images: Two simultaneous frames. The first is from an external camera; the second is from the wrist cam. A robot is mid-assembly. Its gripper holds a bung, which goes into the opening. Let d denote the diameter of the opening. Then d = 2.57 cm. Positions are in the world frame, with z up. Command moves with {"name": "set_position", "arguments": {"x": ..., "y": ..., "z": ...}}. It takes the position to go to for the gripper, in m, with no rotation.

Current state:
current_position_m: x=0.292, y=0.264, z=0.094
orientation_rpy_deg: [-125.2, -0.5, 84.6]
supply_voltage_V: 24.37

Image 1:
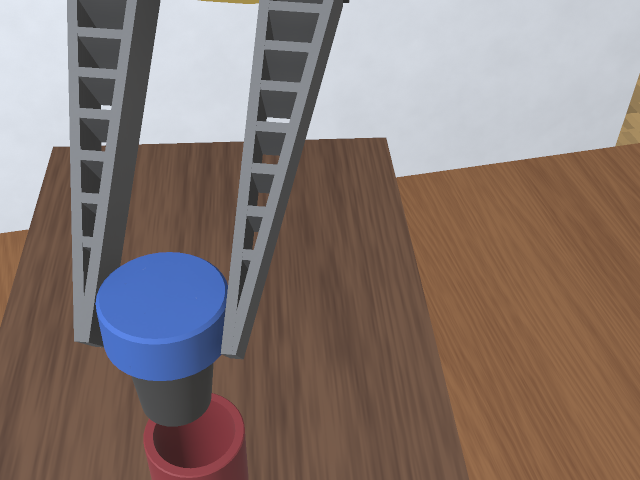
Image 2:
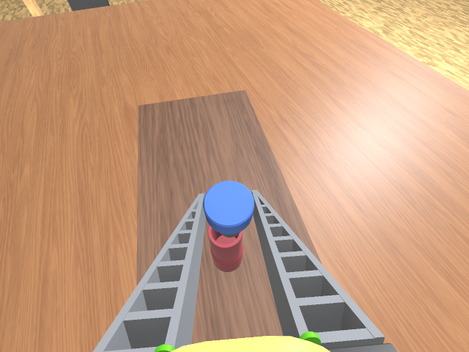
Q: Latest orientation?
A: [-125.2, -0.5, 84.6]
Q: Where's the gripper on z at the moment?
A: 0.094
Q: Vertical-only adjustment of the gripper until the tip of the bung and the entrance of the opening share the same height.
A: {"name": "set_position", "arguments": {"x": 0.292, "y": 0.264, "z": 0.079}}
